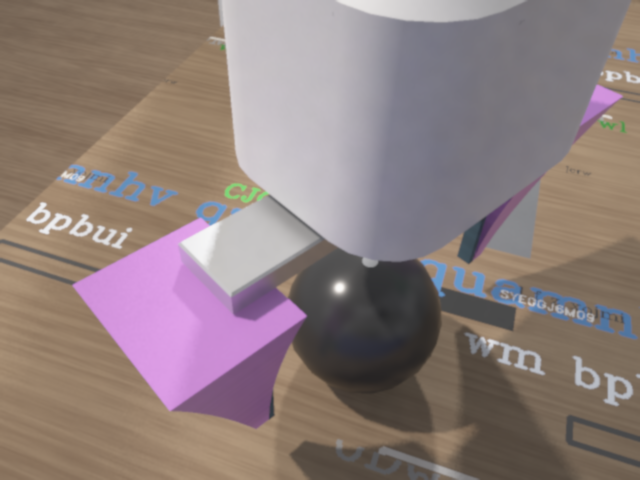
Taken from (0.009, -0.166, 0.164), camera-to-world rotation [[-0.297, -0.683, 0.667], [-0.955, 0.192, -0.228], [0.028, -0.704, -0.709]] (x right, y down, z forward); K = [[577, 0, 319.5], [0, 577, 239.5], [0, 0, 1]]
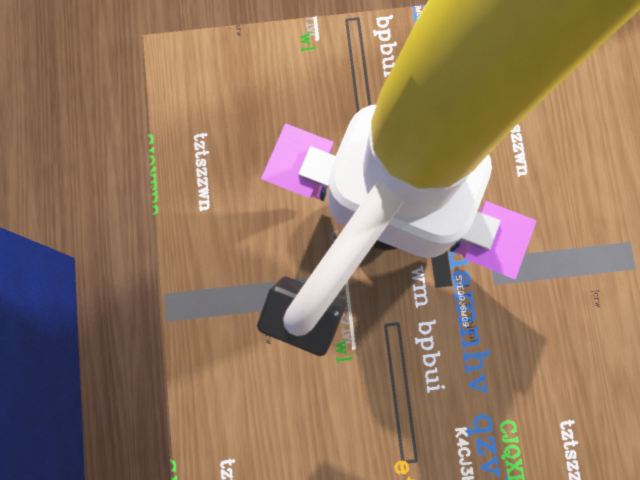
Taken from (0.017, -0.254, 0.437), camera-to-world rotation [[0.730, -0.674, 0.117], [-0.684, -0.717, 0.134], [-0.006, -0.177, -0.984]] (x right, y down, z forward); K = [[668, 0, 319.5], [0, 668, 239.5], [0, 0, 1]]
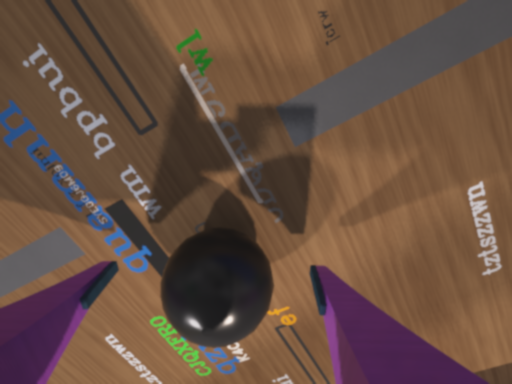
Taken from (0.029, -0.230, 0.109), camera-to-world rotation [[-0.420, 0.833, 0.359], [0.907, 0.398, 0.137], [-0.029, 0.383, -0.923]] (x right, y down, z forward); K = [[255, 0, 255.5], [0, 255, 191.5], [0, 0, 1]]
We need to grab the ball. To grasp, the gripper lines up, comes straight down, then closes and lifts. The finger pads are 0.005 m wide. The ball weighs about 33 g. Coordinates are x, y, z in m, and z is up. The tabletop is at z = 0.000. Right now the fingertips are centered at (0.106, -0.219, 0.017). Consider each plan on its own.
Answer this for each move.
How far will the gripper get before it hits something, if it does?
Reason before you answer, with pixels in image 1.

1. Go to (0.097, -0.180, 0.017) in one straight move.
Path of the gripper's tip: (376, 326) to (264, 380)
Height above the table: 0.017 m to 0.017 m
After 0.023 m, a finger hits the ball at (413, 272).
Answer: About 0.023 m

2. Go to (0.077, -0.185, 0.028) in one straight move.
Path of the gripper's tip: (376, 326) to (298, 421)
Height above the table: 0.017 m to 0.028 m
After 0.027 m, a finger hits the ball at (430, 291).
Answer: About 0.027 m
